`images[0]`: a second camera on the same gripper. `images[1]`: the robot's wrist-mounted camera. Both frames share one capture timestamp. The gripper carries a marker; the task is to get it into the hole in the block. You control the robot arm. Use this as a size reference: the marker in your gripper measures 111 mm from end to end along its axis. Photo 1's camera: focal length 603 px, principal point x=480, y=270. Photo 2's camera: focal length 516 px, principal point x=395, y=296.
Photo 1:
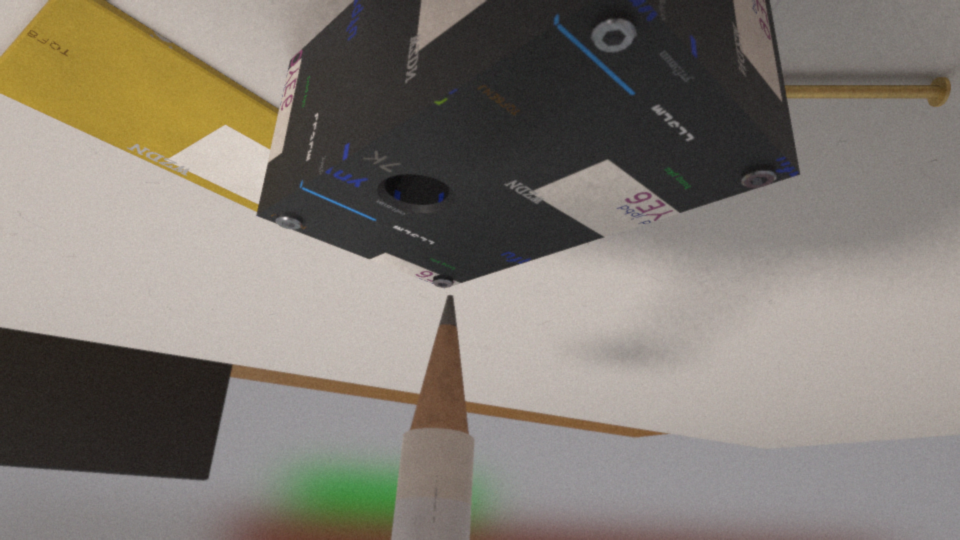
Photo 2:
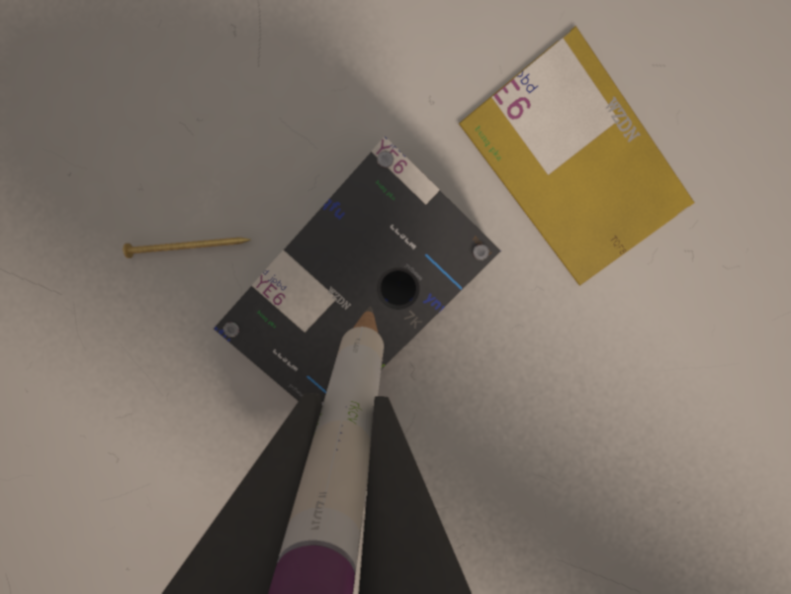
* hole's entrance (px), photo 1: x=416, y=194
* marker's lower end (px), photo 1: x=450, y=296
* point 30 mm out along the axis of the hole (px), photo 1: x=401, y=334
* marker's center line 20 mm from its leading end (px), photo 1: x=442, y=397
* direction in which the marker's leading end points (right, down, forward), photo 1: [0.05, -0.86, 0.50]
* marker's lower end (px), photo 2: x=370, y=308
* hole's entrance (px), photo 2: x=398, y=288
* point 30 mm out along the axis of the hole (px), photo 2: x=395, y=310
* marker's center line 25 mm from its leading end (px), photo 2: x=363, y=342
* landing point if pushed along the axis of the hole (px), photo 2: x=375, y=292
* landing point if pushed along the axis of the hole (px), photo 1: x=458, y=194
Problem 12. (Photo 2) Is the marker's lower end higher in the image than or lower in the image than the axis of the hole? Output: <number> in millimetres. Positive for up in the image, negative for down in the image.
-1.4
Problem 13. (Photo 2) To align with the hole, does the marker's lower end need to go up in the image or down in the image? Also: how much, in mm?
1.4 mm up
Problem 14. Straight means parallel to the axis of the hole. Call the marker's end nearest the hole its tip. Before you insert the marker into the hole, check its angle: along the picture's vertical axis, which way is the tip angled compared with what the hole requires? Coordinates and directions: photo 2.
Up
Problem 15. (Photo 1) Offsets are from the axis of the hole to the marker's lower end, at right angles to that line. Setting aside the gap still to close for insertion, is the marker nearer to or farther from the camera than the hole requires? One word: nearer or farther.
nearer
